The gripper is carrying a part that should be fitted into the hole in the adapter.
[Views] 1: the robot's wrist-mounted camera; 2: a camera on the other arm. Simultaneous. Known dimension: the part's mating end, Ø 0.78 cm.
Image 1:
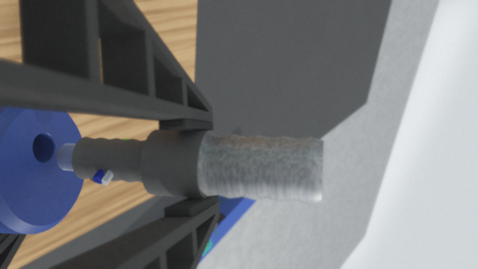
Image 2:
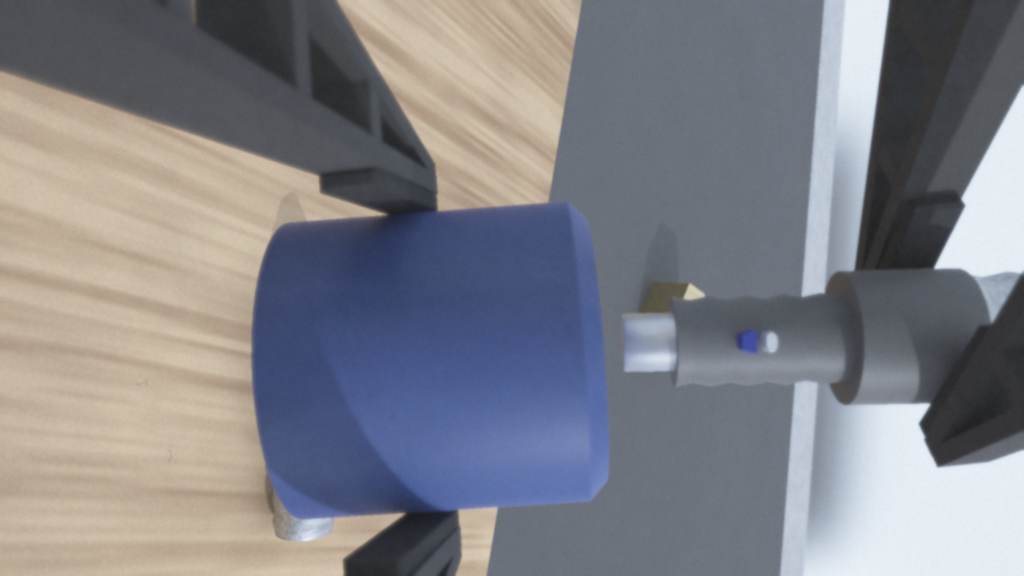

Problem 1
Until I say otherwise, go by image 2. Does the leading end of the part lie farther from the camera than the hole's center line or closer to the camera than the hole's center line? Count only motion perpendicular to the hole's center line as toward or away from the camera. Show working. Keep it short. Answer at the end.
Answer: Image 2: tip at (622, 342), hole at (591, 311)
Image 1: tip at (65, 156), hole at (44, 147)
Let g be the gap along the axis, d the offset away from image 2's camera, and s the offset downward in image 2
s ≈ 4.4 mm
In image 2 it looks 3.9 mm out along the axis: 1.0 g - 0.06 d = 3.9
In image 1 it looks 2.8 mm across the axis (down is positive): -0.6 d + 0.8 s = 2.8
Solving: g = 4.0 mm, d = 1.2 mm
Answer: Farther
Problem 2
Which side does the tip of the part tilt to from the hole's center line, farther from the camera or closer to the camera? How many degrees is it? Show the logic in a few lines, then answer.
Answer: Tip at (622, 342)
30 mm back along its center line: (851, 337)
If it were straight, that would be at (847, 326)
The difference has a component of 3.5 px closer to the camera
At about 2.86 px/mm, that's 3.5 / 2.86 = 1.2 mm
Its tail end leans asin(1.2 / 30) = 2° that way, so its tip points farther from the camera
Answer: Farther, 2 degrees
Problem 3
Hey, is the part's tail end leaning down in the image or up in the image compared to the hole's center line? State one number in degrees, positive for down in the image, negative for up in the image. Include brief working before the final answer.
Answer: Tip at (622, 342)
30 mm back along its center line: (851, 337)
If it were straight, that would be at (847, 326)
The difference has a component of 10.8 px down in the image
At about 7.57 px/mm, that's 10.8 / 7.57 = 1.4 mm
Its tail end leans asin(1.4 / 30) = 3° that way, so its tip points up in the image
Answer: 3
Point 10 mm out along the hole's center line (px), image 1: (75, 146)
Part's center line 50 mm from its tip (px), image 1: (232, 166)
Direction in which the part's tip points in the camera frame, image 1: [-0.97, -0.03, 0.24]
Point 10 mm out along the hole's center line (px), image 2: (666, 306)
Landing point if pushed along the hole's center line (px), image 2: (592, 344)
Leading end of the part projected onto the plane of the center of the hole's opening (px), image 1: (53, 157)
